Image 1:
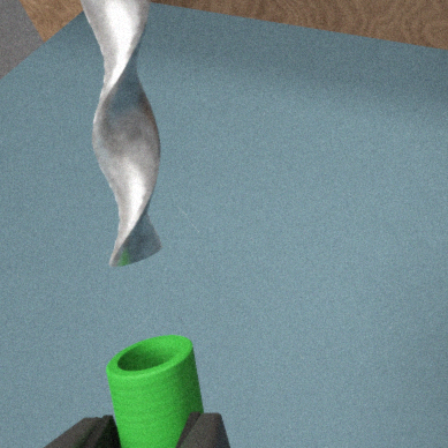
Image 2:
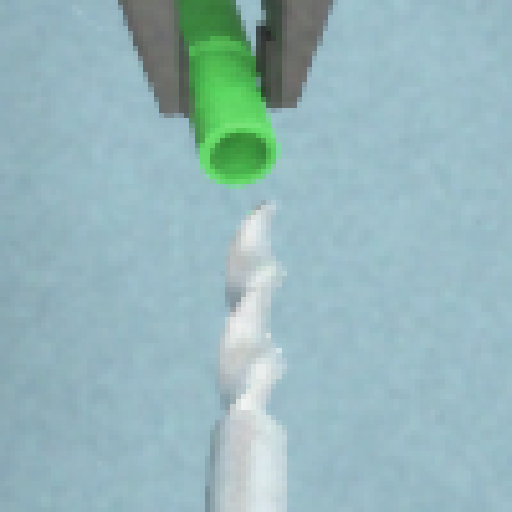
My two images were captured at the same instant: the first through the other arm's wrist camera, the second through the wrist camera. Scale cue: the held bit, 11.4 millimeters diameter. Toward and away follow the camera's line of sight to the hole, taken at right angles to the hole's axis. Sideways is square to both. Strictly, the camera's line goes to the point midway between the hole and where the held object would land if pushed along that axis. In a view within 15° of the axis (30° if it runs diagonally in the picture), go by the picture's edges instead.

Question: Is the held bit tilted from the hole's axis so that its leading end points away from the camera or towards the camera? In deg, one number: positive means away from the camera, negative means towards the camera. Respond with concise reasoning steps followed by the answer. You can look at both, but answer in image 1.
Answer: If it were straight, the held bit would be seen about 75° from end-on
It's seen about 61° from end-on
Its tail end leans 75 - 61 = 14° towards the camera, so its leading end points away from the camera
=> 14

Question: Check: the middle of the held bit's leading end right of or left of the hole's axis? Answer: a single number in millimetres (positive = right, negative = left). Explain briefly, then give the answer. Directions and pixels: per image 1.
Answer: Leading end at x=136, y=254, hole at x=150, y=354
Gap along the axis ≈ 20.9 mm
Pushed straight in, it lands at x=154, y=350
Its miss has a component of 4.2 px right
Scale that way ≈ 5.41 px/mm
Offset = 4.2 / 5.41 = 0.8 mm
=> 0.8

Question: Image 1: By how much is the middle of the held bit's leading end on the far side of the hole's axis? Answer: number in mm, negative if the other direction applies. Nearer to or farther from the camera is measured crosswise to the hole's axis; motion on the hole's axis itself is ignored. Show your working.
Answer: Image 1: leading end at x=136, y=254, hole at x=150, y=354
Image 2: leading end at x=257, y=223, hole at x=239, y=156
Let g be the gap along the axis, d the offset away from image 1's camera, and s the offset to the right in image 1
s ≈ 0.8 mm
In image 1 it looks 19.5 mm out along the axis: 0.91 g + 0.42 d = 19.5
In image 2 it looks 13.6 mm out along the axis: 0.6 g + 0.76 d + 0.25 s = 13.6
Solving: g = 20.9 mm, d = 1.1 mm
=> 1.1

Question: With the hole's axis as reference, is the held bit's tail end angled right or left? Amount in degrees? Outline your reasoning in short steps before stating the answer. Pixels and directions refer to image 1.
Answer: Leading end at x=136, y=254
30 mm back along its center line: x=124, y=109
If it were straight, that would be at x=109, y=106
The difference has a component of 13.0 px right
At about 5.95 px/mm, that's 13.0 / 5.95 = 2.2 mm
Its tail end leans asin(2.2 / 30) = 4° that way, so its leading end points left
=> Right, 4°

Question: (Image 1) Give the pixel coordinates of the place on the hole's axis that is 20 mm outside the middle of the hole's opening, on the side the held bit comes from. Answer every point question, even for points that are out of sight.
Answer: x=133, y=261

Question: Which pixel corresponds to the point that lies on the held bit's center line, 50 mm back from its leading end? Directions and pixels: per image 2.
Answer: x=251, y=374

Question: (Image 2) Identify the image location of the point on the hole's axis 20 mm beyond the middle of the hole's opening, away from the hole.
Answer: x=256, y=215

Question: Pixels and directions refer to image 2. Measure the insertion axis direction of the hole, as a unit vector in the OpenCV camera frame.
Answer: [-0.11, -0.79, 0.61]

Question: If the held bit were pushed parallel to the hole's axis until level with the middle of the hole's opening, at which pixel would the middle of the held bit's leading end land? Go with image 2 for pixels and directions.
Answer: x=239, y=161
